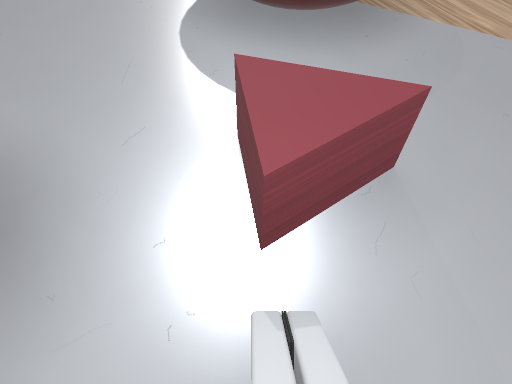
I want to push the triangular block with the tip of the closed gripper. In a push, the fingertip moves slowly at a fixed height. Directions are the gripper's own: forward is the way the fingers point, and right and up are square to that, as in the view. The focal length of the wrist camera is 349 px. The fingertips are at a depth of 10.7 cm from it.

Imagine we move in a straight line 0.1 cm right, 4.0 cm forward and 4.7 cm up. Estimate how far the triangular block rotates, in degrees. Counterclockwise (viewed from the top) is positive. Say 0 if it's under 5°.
-25

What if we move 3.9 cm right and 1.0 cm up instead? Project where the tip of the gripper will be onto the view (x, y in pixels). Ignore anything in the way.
(409, 305)
